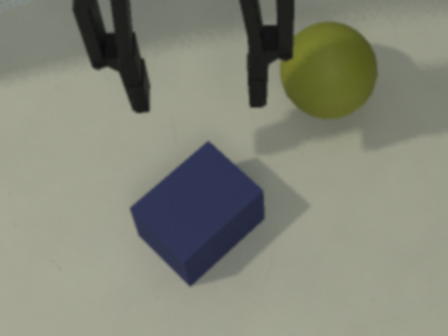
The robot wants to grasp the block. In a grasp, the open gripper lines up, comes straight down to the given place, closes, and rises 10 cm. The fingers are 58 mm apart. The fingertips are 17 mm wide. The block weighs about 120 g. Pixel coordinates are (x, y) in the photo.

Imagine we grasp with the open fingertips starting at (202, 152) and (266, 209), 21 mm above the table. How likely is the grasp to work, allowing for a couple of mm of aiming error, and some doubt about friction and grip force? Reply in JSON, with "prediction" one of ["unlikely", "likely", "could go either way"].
{"prediction": "likely"}
